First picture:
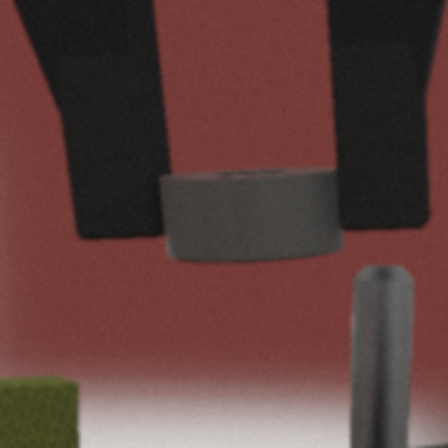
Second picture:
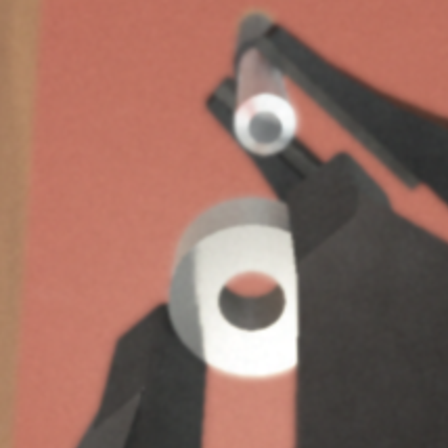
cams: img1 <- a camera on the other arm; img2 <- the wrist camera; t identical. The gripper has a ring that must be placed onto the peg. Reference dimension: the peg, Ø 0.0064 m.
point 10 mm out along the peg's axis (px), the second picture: [267, 148]
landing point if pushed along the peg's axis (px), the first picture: [257, 263]
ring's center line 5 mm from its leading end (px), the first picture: [252, 198]
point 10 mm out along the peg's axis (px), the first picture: [387, 165]
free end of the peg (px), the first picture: [384, 265]
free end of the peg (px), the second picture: [265, 127]
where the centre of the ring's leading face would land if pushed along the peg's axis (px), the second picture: [251, 264]
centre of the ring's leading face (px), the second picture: [251, 267]

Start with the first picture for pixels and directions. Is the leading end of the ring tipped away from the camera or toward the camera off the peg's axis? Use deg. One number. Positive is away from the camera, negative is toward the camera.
+5.0
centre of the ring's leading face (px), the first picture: [257, 252]

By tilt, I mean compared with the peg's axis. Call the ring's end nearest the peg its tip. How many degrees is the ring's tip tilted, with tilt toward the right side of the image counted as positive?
5.0°

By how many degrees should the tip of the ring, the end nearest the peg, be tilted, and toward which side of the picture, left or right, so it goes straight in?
5.0° to the left
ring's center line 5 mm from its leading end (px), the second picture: [251, 290]

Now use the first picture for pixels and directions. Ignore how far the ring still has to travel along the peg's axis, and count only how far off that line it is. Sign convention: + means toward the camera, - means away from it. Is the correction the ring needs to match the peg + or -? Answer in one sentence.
The correction is -.

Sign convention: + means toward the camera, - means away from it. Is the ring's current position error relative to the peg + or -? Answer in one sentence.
The error is +.

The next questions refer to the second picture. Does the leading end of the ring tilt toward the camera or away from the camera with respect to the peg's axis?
toward

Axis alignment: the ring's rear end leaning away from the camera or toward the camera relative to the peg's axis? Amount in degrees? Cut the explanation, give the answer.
away, 7.0°
